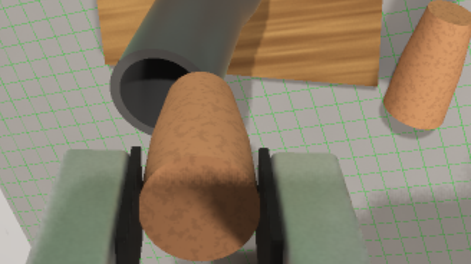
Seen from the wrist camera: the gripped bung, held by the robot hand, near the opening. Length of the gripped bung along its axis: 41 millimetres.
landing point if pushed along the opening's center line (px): [208, 81]
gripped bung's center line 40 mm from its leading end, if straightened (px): [150, 231]
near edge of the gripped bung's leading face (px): [212, 73]

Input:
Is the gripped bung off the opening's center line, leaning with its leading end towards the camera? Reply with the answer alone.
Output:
no

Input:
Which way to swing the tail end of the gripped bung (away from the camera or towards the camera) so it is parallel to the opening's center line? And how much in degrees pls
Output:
away, 13°

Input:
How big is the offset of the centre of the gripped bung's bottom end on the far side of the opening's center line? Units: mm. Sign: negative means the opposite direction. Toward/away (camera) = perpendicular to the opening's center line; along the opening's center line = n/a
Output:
-10

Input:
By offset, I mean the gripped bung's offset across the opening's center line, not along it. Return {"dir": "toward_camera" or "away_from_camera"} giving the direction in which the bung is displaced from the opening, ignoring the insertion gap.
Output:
{"dir": "toward_camera"}
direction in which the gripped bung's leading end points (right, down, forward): [0.02, -0.29, 0.96]
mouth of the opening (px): [160, 95]
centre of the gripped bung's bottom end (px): [200, 102]
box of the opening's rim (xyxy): [119, 58, 203, 130]
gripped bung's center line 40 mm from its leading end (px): [199, 207]

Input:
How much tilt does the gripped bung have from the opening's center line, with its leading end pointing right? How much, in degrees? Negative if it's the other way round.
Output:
-9

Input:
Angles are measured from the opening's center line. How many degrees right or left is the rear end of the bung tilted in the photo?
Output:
9° right.
